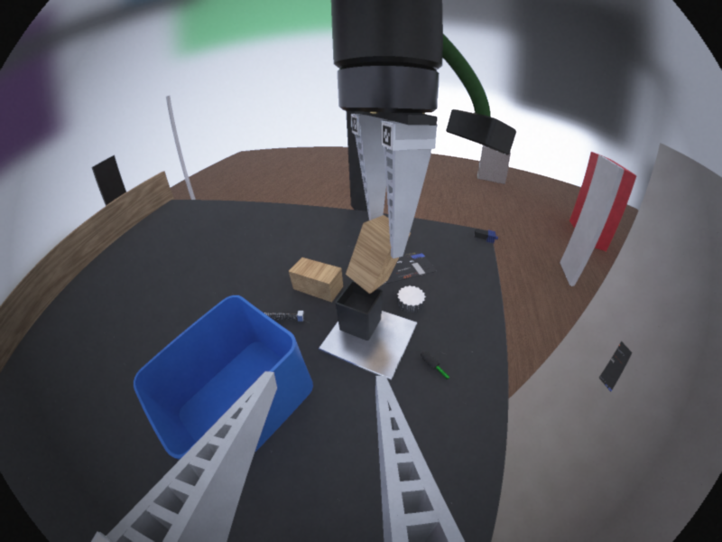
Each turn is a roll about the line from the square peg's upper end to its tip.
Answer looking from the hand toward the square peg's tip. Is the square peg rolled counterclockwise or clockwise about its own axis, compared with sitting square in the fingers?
counterclockwise

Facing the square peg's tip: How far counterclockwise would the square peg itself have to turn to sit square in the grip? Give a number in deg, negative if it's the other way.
33

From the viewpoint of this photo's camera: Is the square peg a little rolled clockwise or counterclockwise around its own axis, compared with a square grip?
counterclockwise
